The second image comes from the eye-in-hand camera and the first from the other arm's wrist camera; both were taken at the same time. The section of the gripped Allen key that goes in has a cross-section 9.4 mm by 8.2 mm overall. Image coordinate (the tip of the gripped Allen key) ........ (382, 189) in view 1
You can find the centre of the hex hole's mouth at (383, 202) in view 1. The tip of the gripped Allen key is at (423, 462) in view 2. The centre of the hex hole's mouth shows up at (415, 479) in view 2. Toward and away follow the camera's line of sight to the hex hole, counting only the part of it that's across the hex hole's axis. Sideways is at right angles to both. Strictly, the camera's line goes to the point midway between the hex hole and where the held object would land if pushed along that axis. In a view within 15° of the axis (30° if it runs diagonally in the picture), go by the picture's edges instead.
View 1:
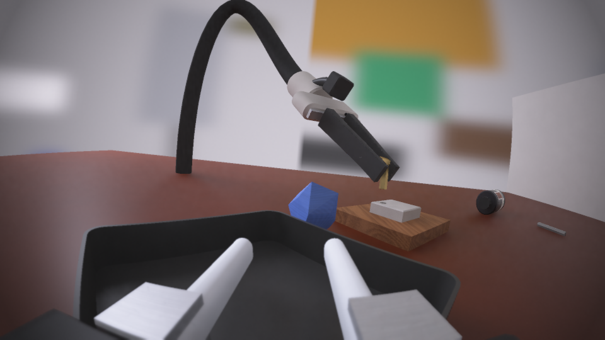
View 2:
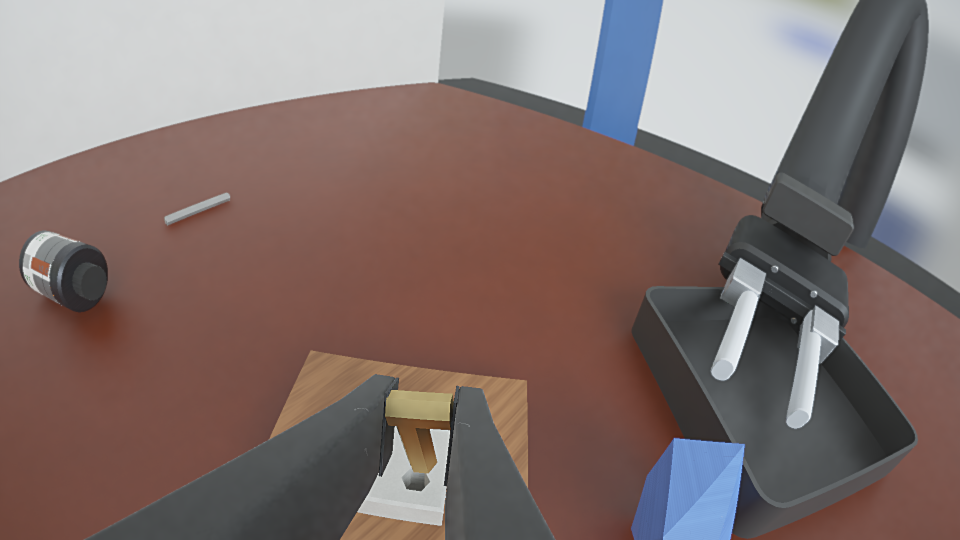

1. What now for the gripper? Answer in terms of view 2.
Swing the gripped Allen key's rear end 8° right and 6° farther from the camera, pivoting on its tip. Move the gripped Allen key 2 mm left and 3 mm farther from the camera. Then push it straight in.
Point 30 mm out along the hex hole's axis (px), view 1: (387, 178)
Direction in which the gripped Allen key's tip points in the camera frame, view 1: [-0.12, 0.99, -0.08]
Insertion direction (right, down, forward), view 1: [-0.09, 0.99, 0.10]
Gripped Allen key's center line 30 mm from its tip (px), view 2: (408, 414)
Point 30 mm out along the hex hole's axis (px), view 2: (415, 431)
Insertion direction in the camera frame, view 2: [-0.10, 0.83, 0.56]
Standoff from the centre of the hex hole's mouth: 16 mm
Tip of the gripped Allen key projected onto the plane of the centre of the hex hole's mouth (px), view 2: (422, 486)
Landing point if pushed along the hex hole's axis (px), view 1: (380, 202)
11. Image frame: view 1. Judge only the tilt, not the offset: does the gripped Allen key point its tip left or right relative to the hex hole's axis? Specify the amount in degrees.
Right, 2°
